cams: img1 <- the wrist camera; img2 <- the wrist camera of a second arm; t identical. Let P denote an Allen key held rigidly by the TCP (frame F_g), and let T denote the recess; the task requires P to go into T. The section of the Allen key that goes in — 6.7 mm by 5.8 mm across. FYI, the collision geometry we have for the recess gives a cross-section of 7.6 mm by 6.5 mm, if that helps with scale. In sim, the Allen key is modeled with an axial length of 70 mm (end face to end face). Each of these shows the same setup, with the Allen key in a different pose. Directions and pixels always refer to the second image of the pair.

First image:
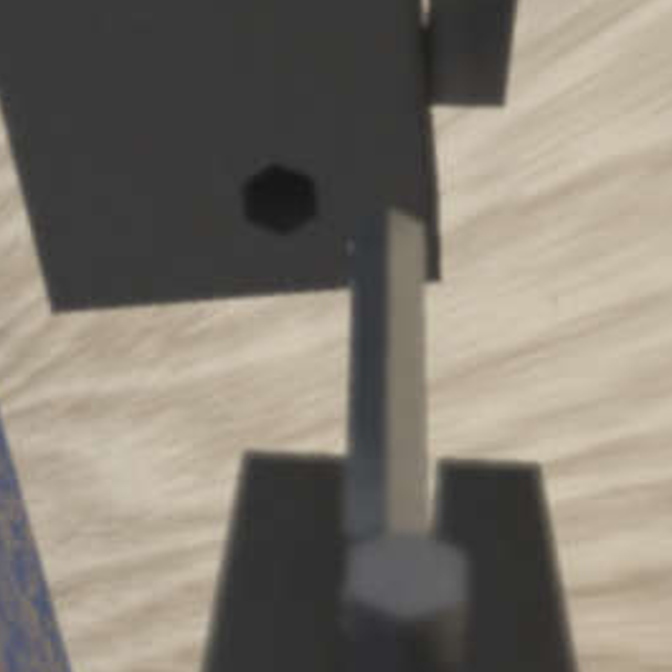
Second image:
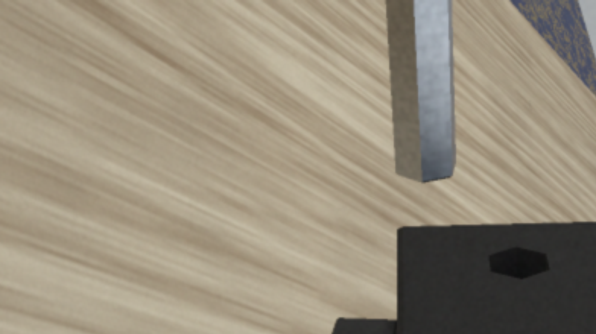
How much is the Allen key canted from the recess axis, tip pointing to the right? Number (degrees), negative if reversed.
0
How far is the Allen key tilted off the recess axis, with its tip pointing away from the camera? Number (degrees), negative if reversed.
0
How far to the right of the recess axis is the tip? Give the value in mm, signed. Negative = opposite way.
-9.7
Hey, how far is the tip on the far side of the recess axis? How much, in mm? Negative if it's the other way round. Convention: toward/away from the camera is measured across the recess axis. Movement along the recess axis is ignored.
-3.4
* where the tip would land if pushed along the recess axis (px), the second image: [430, 278]

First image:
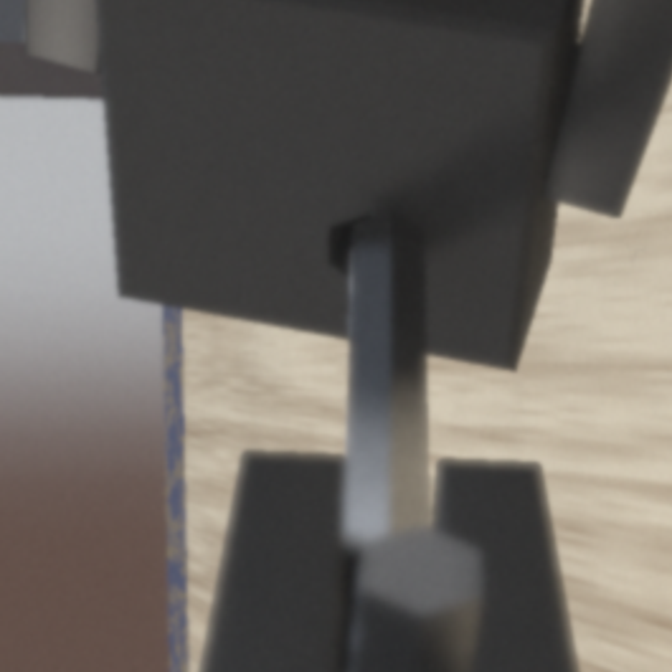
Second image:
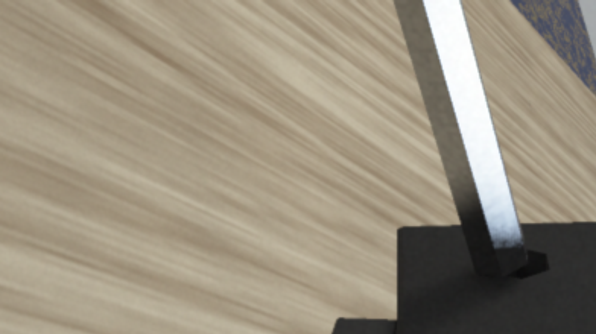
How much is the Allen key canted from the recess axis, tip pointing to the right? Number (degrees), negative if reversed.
13
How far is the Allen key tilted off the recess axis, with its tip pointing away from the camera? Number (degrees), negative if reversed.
6
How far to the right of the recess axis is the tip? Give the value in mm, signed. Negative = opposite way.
-1.8
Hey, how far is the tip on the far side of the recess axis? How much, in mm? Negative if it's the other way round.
-2.5
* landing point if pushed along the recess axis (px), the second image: [502, 273]
